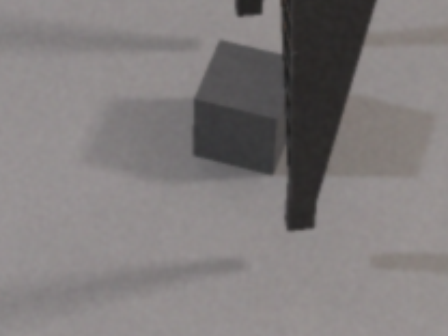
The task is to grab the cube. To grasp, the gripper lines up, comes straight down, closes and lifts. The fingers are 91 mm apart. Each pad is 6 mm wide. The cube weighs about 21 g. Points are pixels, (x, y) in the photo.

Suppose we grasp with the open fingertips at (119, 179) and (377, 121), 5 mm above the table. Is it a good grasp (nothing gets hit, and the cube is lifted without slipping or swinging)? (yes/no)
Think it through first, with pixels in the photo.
Way in: clear.
The fingers overlap it by 23 mm from their tips.
They only catch its edge, so the first finger pushes it aside.
Answer: no
